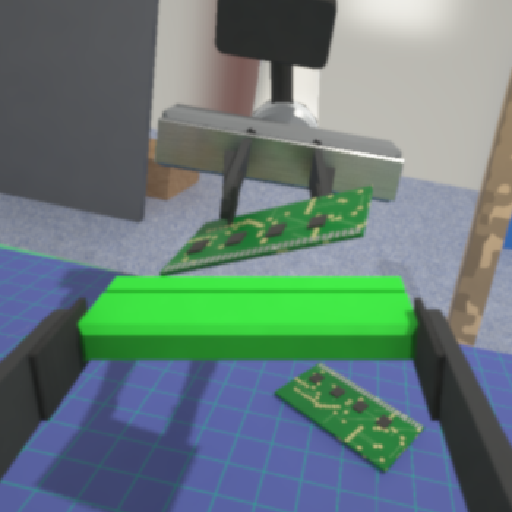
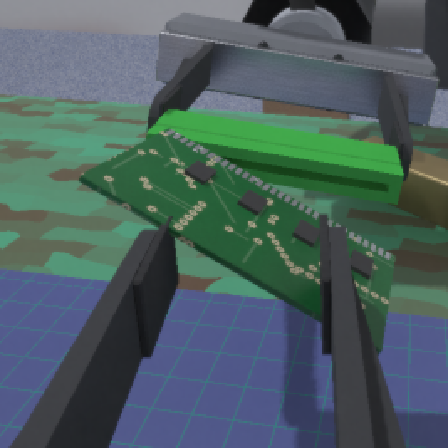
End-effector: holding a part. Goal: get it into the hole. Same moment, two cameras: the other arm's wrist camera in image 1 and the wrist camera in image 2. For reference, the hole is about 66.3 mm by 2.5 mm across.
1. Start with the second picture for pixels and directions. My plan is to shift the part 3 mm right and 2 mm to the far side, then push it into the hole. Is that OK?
Not yet. That move goes the wrong way. Tilt the part's rear end 11 degrees right and 3 degrees to the far side, pivoting on its leading end. Roll it 17 degrees counterclockwise, as seen from its rear end. Shift the part 3 mm left and 2 mm to the far side. Then push it straight in.
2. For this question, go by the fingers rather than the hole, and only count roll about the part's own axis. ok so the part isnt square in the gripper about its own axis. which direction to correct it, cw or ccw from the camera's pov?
ccw
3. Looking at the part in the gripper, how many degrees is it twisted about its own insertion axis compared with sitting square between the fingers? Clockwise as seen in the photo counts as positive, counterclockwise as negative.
28°
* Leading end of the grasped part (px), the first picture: (255, 256)
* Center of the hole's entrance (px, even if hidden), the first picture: (259, 292)
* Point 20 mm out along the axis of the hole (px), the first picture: (266, 259)
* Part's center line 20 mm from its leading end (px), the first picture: (272, 227)
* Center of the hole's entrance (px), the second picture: (273, 169)
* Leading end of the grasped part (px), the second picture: (278, 193)
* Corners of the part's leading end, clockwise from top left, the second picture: (173, 129), (391, 253), (388, 258), (170, 135)
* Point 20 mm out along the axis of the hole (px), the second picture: (265, 201)
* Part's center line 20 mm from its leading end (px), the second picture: (254, 224)
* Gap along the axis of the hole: 18 mm
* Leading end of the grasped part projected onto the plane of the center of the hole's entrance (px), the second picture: (284, 164)
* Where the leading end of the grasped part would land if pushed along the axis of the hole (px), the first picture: (247, 285)
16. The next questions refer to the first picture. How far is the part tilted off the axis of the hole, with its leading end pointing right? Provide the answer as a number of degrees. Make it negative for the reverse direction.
-9
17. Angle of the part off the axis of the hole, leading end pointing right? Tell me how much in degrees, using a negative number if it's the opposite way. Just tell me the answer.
-9
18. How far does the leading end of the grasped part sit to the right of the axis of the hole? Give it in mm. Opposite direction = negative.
-3
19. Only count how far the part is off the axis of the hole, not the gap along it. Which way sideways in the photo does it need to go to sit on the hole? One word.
right
